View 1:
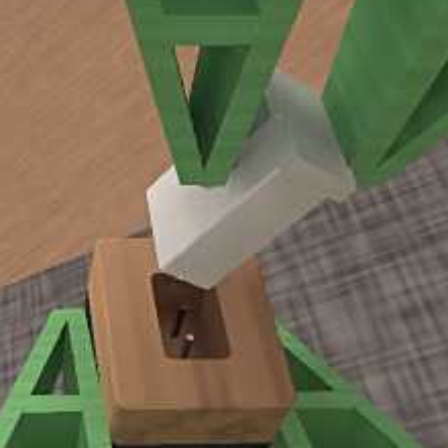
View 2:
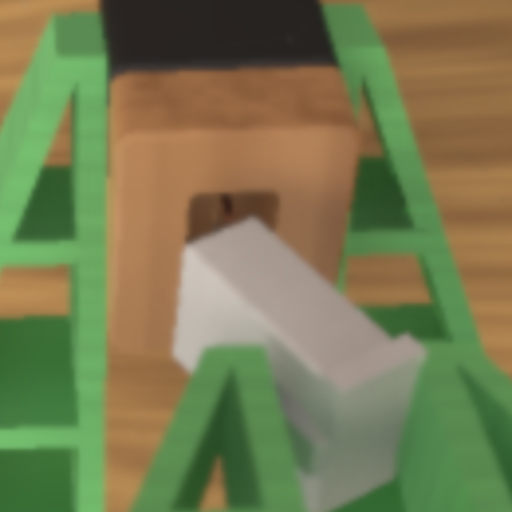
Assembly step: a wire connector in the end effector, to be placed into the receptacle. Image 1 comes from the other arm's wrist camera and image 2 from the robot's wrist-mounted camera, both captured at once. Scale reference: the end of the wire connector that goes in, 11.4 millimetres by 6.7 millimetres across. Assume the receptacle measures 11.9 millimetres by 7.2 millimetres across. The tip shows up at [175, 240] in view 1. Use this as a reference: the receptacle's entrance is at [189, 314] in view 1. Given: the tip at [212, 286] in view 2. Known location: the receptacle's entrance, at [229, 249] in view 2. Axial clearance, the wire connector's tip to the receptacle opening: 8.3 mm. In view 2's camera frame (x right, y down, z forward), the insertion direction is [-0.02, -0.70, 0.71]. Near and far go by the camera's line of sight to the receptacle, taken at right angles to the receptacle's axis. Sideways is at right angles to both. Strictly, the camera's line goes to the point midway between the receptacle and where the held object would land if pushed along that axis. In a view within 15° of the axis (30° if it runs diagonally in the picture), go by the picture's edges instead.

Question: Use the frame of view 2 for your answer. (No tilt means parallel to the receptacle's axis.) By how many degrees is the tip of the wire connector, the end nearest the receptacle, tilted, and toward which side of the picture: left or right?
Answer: 29° to the left
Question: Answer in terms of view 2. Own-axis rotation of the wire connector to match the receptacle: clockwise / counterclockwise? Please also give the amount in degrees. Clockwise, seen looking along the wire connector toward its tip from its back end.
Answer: counterclockwise, 1 degree
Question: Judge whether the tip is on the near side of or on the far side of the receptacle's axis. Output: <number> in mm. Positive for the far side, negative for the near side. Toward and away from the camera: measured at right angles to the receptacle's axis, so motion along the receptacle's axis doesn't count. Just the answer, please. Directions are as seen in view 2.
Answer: -4.0
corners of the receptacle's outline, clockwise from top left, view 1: [149, 273], [212, 272], [233, 358], [165, 359]
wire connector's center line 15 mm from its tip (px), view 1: [285, 144]
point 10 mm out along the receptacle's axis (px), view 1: [210, 254]
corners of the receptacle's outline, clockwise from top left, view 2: [189, 193], [281, 190], [266, 302], [180, 304]
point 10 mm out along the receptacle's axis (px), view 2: [245, 335]
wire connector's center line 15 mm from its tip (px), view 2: [341, 411]
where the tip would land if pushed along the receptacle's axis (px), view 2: [200, 216]
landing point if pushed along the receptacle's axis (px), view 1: [161, 289]
